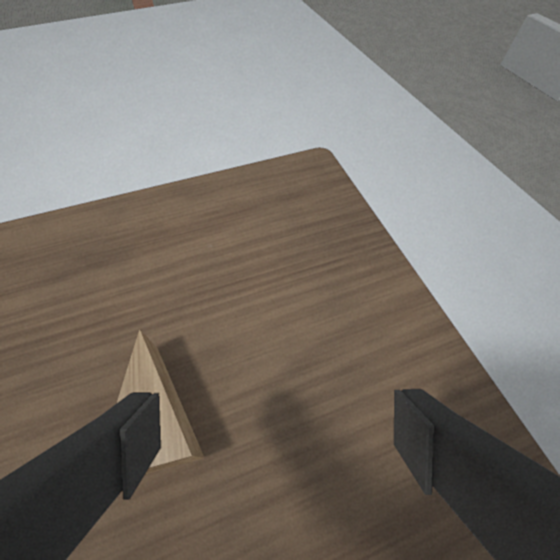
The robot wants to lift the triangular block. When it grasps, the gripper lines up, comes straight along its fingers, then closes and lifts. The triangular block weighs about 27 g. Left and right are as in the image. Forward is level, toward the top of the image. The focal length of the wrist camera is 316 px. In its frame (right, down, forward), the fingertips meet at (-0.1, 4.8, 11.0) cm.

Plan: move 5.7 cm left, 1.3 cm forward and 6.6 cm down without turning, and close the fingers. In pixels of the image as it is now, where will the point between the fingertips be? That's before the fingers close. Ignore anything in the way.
(174, 409)

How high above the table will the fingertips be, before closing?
1.1 cm

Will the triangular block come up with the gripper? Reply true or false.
true
